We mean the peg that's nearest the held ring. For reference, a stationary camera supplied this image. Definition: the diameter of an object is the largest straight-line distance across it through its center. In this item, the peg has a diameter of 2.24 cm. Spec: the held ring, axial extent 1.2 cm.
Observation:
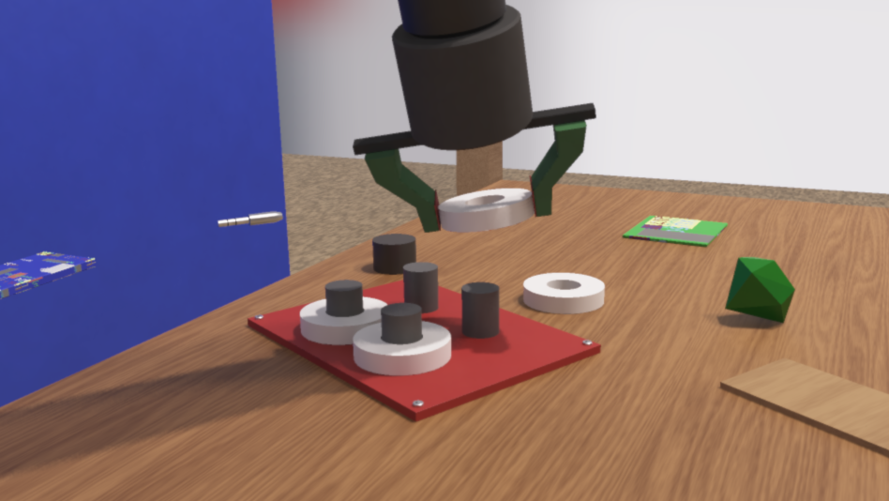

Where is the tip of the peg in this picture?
[480, 287]
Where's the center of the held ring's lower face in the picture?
[487, 219]
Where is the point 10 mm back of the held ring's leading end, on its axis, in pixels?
[485, 202]
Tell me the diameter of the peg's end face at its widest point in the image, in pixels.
38 px
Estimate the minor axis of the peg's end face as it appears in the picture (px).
12 px
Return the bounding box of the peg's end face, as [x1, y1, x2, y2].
[461, 281, 499, 293]
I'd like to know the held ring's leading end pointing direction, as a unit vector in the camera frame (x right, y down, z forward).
[0.16, 0.95, 0.27]
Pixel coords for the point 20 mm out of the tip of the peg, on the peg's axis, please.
[480, 254]
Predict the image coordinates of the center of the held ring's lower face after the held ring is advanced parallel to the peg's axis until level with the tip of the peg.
[487, 287]
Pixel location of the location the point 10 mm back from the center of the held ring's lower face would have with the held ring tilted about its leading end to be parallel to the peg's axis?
[487, 202]
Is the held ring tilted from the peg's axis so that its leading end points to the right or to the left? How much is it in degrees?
Right, 8.2 degrees
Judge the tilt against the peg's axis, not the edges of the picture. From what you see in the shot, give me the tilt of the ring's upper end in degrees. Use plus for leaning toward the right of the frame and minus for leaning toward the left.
-8.2°
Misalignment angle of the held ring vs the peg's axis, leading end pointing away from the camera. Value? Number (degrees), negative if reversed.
-0.1
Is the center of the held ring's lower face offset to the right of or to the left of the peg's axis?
Right
